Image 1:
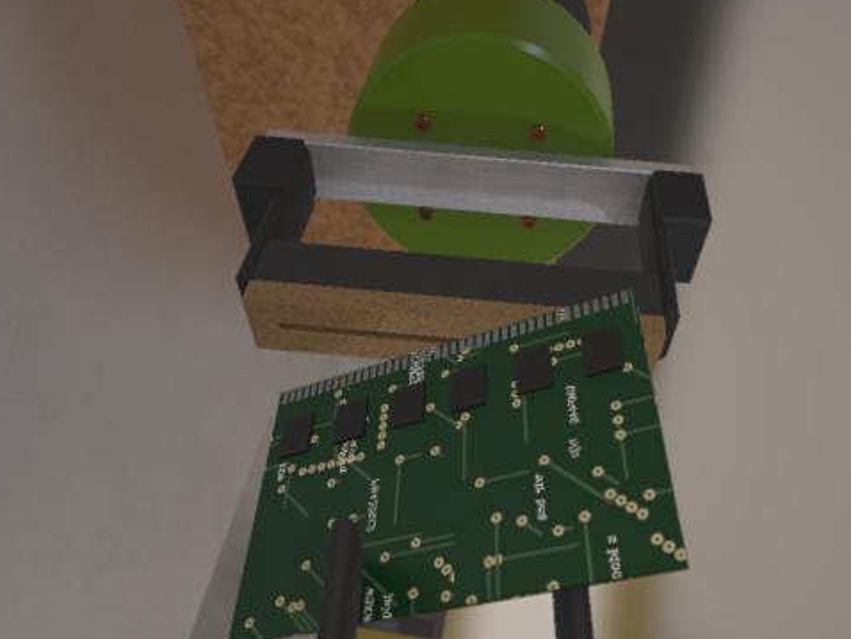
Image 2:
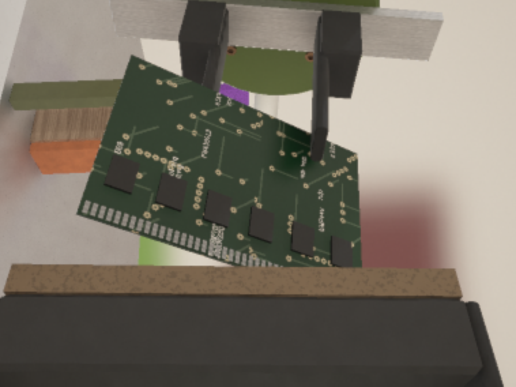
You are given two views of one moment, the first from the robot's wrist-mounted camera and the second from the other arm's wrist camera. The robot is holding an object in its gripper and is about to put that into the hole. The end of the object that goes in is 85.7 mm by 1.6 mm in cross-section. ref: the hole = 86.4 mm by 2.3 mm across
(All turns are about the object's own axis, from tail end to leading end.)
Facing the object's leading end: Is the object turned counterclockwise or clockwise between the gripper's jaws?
Clockwise
